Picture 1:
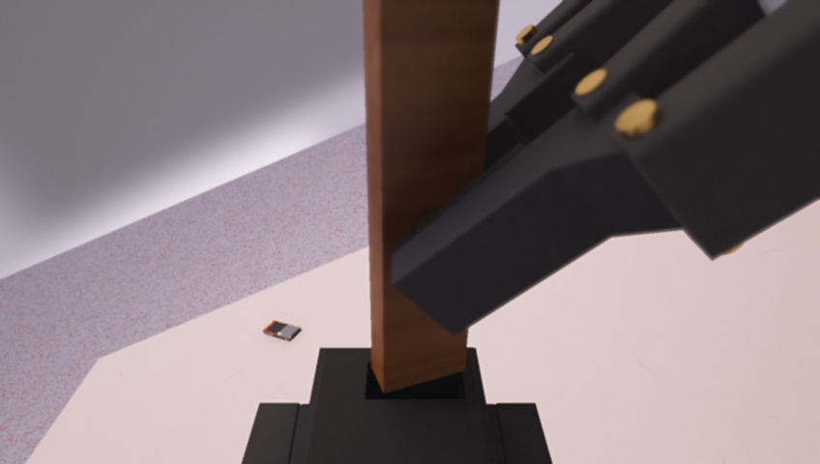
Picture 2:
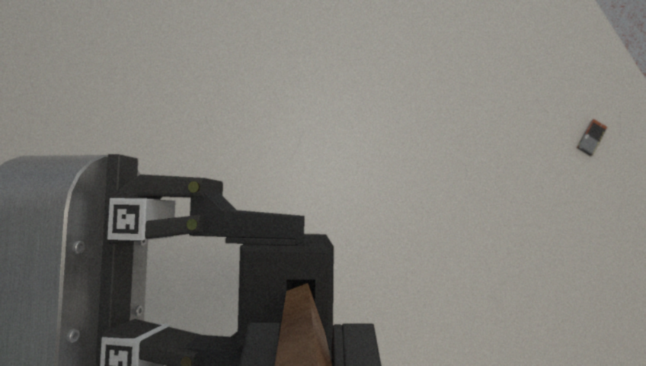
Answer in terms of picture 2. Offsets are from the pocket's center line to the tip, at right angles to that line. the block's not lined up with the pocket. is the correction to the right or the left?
to the left
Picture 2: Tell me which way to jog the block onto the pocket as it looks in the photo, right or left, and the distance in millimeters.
Left, 2 millimeters
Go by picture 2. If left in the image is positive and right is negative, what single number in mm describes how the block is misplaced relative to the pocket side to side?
-2 mm
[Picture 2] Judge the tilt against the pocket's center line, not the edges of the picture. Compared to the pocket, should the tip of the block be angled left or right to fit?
Right.
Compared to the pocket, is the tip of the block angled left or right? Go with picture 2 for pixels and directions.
Left.
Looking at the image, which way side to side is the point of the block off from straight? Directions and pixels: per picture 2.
Left
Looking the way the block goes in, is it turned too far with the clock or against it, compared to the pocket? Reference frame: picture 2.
Against it
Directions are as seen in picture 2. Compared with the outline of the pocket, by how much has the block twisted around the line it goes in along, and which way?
Anticlockwise, 20°.
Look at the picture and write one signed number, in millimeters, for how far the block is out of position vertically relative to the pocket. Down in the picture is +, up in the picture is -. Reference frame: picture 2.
+1 mm
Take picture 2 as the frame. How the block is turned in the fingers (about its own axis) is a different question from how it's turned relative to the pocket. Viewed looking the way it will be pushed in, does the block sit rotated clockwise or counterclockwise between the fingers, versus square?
counterclockwise
